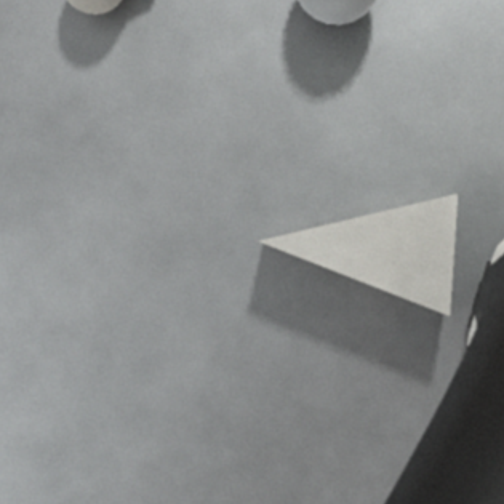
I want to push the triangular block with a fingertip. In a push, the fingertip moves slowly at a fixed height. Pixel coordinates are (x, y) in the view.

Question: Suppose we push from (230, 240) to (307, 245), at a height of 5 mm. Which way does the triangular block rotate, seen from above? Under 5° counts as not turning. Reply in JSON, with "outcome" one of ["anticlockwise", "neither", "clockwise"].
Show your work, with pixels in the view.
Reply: In the view, it goes mostly right.
The center of mass is at (387, 250).
The push's line passes through the center of mass.
Pushing right, through the center of mass, slides it with almost no turn.
Answer: {"outcome": "neither"}
